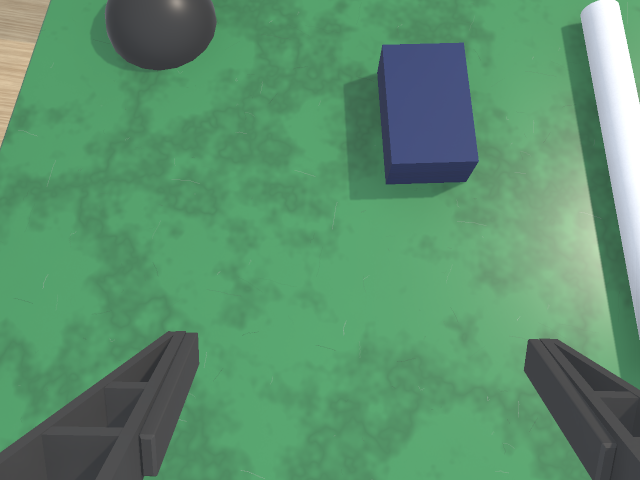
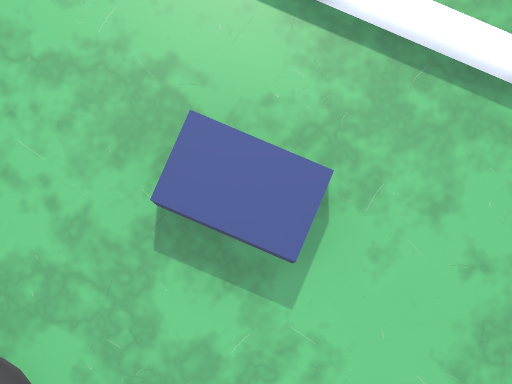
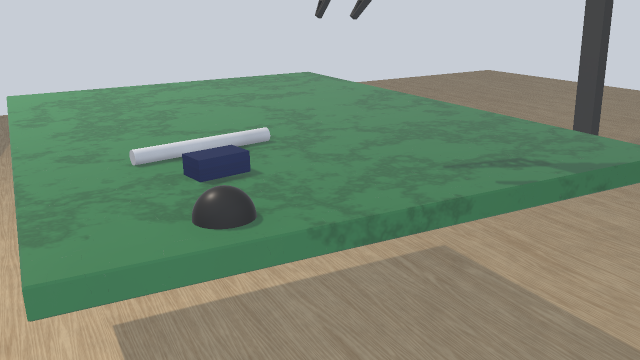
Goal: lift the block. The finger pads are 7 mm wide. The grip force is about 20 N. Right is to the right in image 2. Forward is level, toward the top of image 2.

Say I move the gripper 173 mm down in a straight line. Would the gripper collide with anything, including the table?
No.
